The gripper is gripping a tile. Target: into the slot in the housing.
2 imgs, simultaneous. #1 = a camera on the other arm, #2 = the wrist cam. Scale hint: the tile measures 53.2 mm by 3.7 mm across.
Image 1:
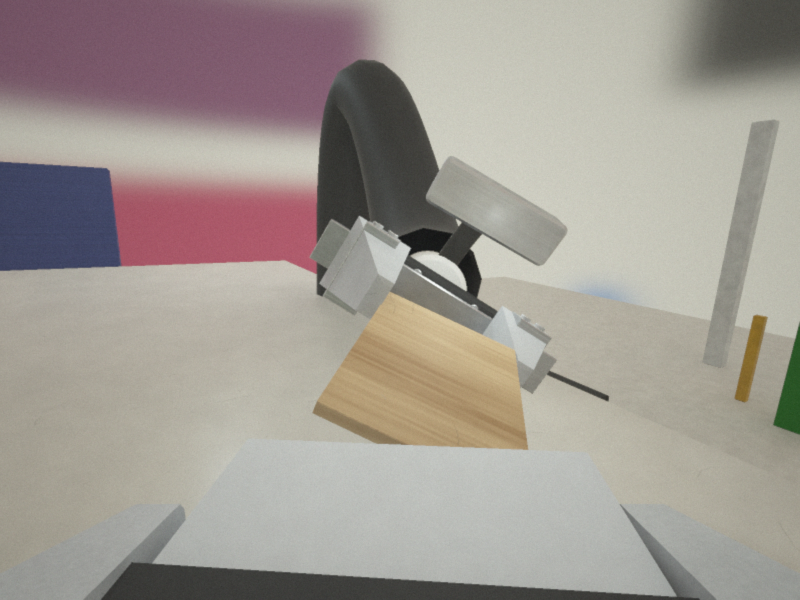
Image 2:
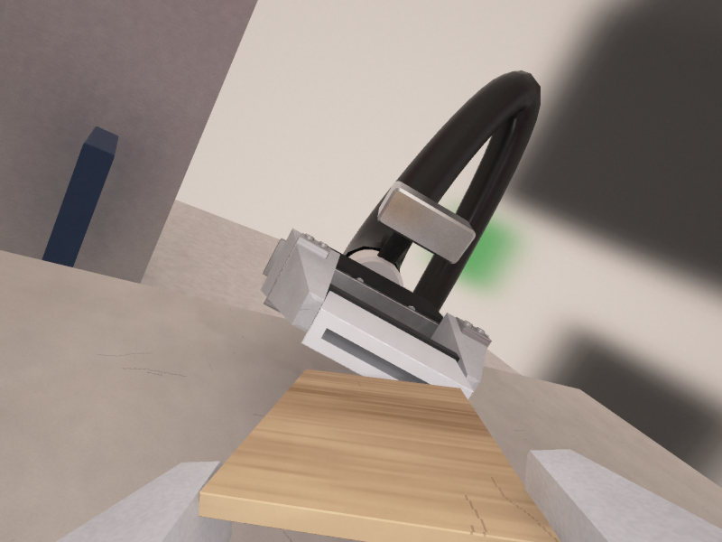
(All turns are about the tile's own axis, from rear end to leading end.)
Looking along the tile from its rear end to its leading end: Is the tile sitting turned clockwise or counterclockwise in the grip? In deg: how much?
8° clockwise
